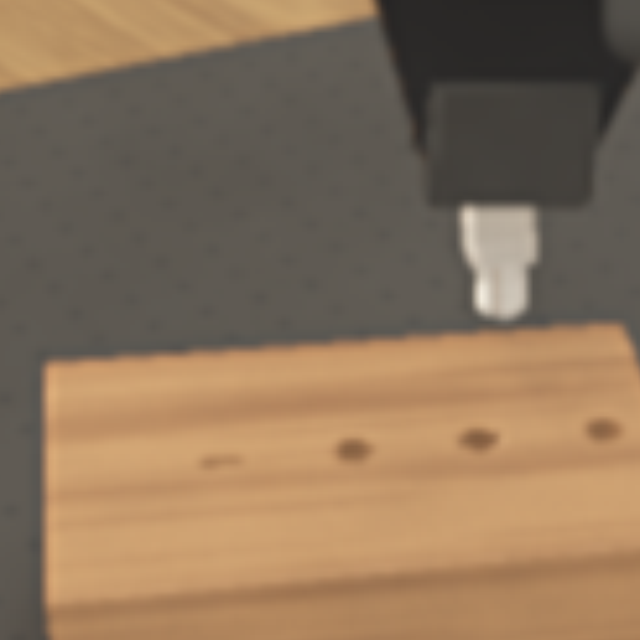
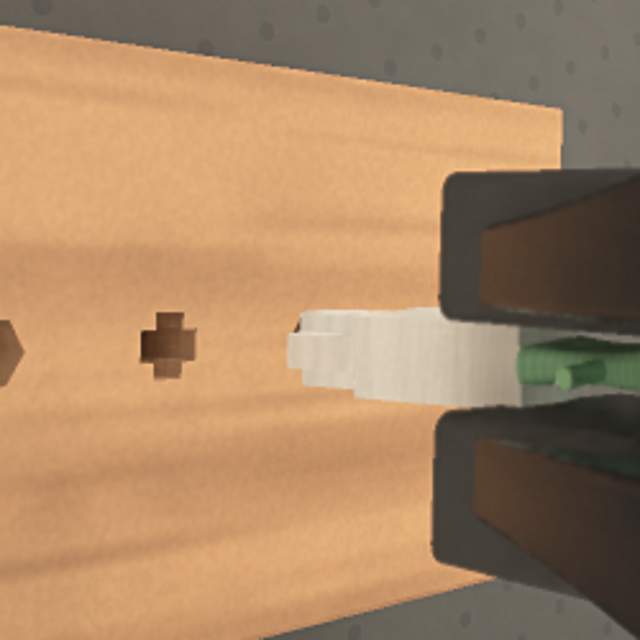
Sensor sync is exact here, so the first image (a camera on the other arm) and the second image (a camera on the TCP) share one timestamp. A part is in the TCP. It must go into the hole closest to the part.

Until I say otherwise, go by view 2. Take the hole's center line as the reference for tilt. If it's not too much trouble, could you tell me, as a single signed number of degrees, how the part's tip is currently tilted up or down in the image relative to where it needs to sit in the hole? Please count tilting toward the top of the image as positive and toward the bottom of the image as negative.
-2°

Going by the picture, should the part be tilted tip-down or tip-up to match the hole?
tip-up

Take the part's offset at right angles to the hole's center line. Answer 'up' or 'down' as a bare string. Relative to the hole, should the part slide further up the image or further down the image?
down

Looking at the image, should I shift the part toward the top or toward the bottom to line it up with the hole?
Shift it toward the bottom of the image.

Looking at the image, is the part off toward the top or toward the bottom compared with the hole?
It's off toward the top of the image.

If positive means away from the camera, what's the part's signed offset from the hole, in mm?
-3 mm

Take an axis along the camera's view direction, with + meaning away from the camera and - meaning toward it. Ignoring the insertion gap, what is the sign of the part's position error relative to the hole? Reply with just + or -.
-

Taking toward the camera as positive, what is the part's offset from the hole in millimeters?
3 mm

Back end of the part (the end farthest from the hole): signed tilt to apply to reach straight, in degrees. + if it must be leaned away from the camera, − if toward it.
-3°

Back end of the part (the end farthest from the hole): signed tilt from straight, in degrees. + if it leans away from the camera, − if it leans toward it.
3°

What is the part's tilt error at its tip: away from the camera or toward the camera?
The tip is off by 3° toward the camera.
